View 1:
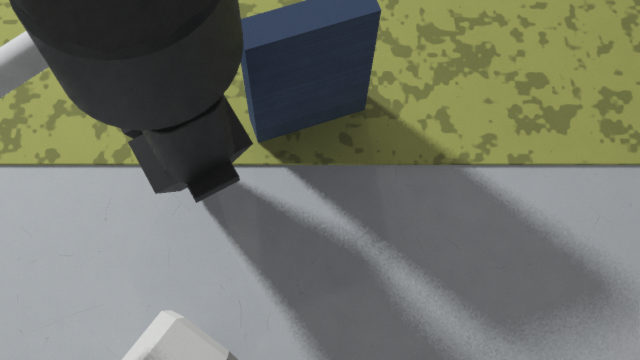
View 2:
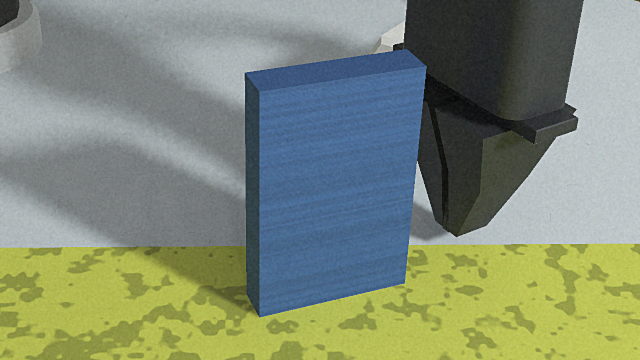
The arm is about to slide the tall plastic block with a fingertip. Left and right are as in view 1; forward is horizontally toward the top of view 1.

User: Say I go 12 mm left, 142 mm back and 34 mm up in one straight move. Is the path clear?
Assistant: No.
